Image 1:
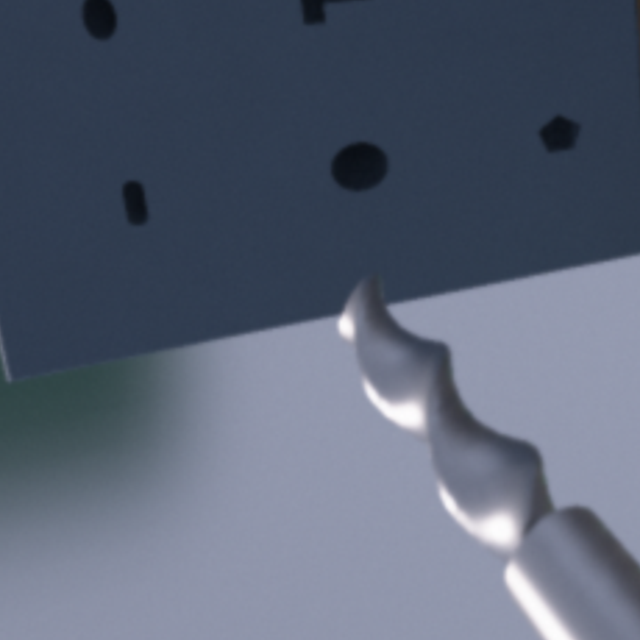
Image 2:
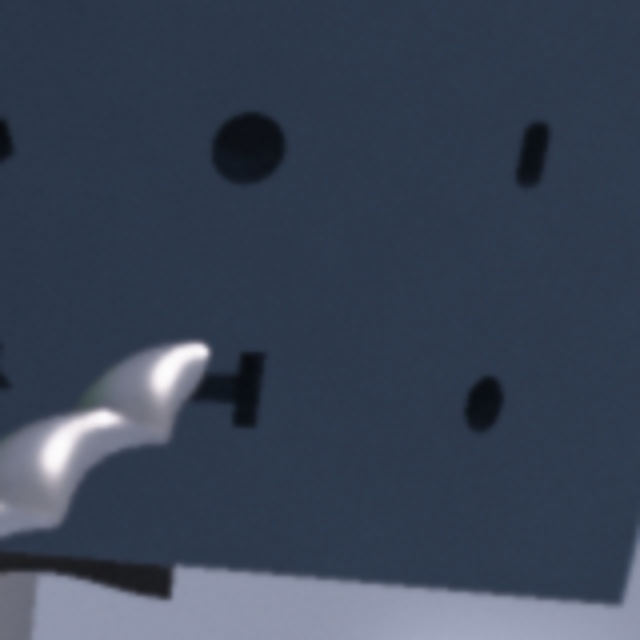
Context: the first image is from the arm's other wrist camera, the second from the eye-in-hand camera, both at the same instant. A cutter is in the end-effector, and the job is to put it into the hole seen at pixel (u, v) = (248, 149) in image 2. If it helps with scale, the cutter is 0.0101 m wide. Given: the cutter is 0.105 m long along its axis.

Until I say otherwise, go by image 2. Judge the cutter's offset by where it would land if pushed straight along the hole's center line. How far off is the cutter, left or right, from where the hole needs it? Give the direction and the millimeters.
6.7 mm left
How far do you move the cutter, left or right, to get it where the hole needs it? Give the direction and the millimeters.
6.7 mm right
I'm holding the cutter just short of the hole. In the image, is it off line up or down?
down
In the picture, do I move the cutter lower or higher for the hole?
Move it higher in the picture.
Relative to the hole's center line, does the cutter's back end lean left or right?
Left
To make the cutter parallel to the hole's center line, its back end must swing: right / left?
Right
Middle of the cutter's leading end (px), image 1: [361, 308]
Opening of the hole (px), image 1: [359, 166]
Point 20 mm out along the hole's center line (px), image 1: [351, 216]
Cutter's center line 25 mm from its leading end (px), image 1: [429, 394]
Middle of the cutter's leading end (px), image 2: [177, 378]
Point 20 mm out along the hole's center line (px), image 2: [250, 174]
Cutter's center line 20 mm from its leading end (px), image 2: [98, 434]
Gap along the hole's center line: 72.2 mm
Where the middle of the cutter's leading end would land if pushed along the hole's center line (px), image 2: [189, 236]
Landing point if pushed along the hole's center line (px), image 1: [390, 99]
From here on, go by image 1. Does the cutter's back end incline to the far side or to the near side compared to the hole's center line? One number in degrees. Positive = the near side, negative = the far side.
8
